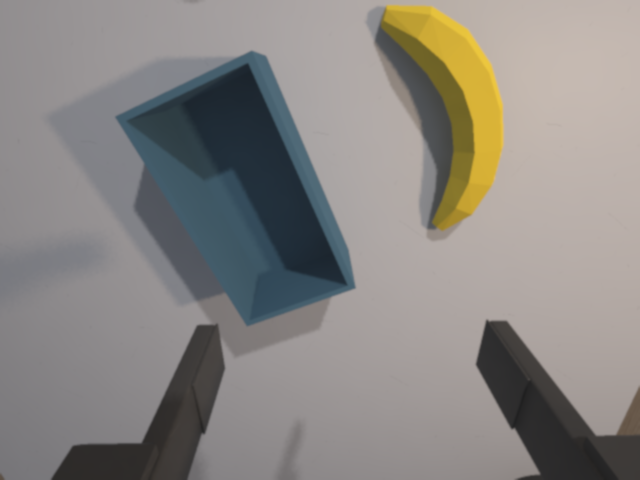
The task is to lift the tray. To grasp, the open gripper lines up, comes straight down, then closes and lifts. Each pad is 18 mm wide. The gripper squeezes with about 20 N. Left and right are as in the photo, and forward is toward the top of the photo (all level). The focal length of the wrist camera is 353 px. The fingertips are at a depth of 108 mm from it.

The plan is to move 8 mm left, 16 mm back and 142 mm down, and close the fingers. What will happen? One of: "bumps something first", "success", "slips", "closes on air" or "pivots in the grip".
success

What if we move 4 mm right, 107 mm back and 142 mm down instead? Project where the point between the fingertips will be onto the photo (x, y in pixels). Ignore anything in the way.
(334, 325)

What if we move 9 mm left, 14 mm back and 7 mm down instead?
(320, 363)

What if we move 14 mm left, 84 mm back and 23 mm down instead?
(310, 451)

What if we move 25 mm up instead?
(360, 414)

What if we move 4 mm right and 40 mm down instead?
(351, 276)

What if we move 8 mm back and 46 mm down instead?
(340, 284)

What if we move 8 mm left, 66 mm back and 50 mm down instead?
(321, 377)
